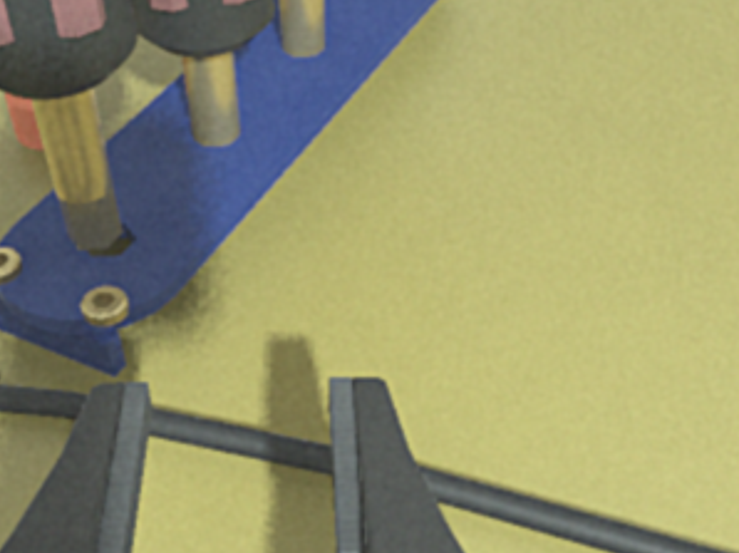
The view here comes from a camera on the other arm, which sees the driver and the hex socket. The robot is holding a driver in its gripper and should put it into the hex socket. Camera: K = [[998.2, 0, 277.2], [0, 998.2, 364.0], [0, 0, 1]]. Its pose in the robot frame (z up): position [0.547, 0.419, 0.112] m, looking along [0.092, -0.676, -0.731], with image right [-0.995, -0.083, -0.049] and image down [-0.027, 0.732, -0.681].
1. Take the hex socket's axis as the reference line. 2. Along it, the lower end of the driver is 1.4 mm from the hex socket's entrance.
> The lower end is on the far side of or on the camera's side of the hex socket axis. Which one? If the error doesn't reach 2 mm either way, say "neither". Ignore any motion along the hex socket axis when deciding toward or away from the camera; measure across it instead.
neither
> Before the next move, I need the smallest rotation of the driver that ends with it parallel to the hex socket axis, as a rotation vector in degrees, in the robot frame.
[0, 0, 0]
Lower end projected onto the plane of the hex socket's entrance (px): (97, 243)
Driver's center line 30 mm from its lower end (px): (55, 65)
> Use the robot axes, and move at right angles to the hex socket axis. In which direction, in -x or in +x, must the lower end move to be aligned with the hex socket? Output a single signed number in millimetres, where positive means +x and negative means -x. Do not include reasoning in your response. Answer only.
-1.6
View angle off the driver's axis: 51.7°
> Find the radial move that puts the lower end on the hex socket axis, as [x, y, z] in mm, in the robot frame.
[-1.6, -0.9, 0.0]
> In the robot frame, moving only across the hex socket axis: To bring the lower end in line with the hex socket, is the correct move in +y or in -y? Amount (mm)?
-y, 0.9 mm
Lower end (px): (96, 236)
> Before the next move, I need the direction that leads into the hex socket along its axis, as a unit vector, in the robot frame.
[0.00, 0.00, -1.00]
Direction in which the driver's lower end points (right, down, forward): [0.05, 0.68, 0.73]
